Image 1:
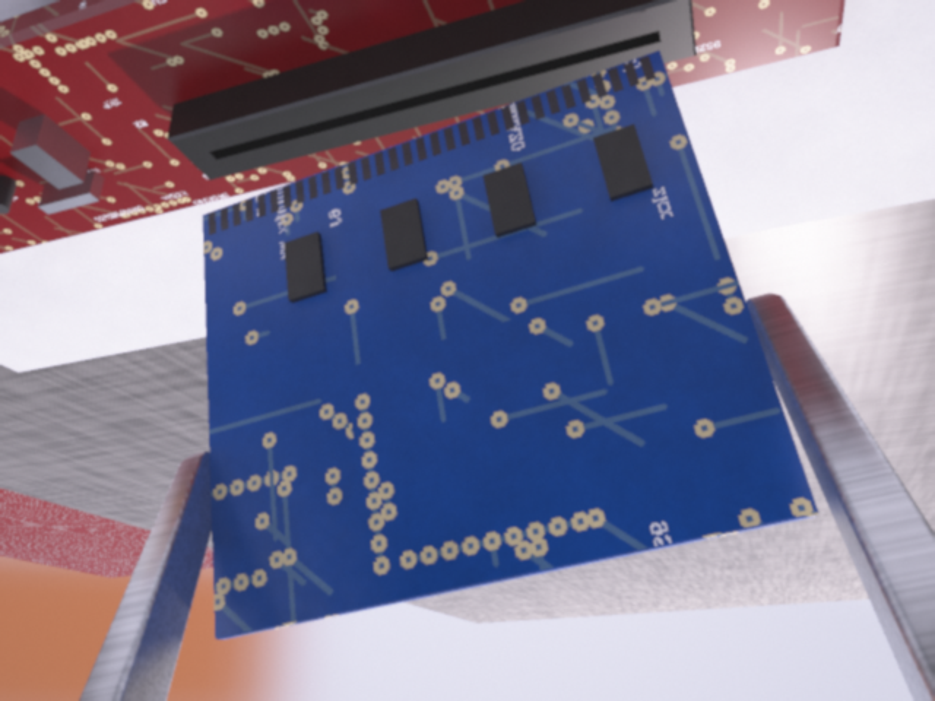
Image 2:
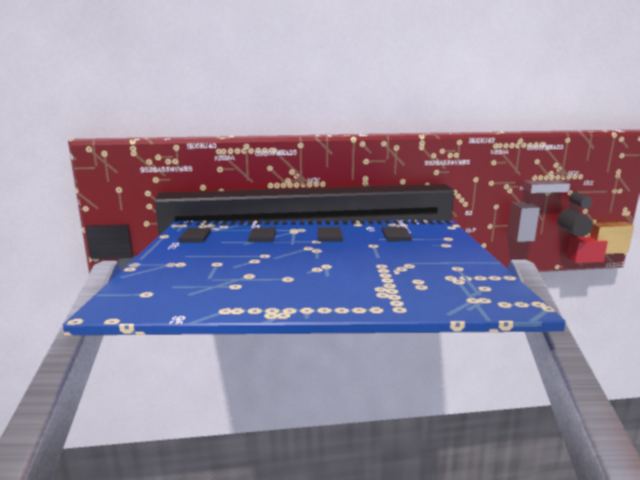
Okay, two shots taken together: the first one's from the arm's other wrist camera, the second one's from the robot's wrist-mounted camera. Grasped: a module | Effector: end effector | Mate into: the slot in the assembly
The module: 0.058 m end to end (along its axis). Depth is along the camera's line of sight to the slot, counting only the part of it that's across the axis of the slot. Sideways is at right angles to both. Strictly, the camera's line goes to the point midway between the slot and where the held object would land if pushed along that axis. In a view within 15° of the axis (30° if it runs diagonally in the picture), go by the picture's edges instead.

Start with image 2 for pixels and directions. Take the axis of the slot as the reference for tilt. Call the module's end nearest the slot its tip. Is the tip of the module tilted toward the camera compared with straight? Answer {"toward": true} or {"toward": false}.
{"toward": false}
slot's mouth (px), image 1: [416, 101]
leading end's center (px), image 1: [415, 141]
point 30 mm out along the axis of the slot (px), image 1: [414, 290]
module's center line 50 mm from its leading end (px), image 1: [478, 510]
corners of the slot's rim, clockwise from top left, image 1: [213, 150], [652, 32], [653, 43], [221, 158]
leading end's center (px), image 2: [314, 224]
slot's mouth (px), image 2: [310, 215]
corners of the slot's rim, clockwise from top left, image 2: [178, 216], [434, 207], [434, 214], [178, 223]
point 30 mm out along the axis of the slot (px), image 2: [328, 260]
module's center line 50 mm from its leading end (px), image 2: [315, 305]
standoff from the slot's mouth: 7.0 mm
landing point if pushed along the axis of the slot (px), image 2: [310, 215]
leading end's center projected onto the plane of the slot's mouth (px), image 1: [416, 101]
